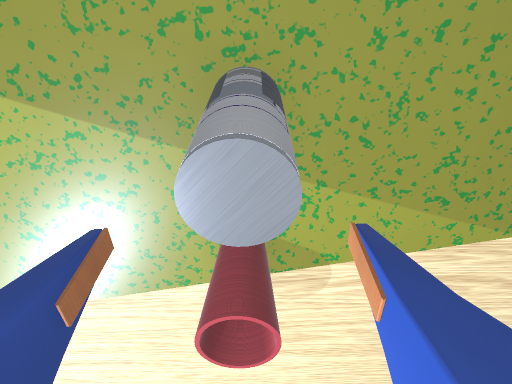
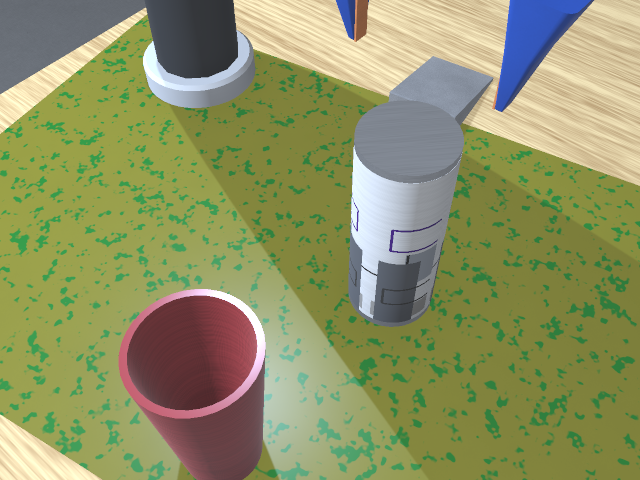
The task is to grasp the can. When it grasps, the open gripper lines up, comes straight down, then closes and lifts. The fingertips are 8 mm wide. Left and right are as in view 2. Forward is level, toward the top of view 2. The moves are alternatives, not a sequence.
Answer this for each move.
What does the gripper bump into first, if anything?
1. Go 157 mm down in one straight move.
The can
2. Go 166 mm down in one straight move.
The can
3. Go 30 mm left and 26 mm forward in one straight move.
Nothing
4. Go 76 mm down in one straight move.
Nothing
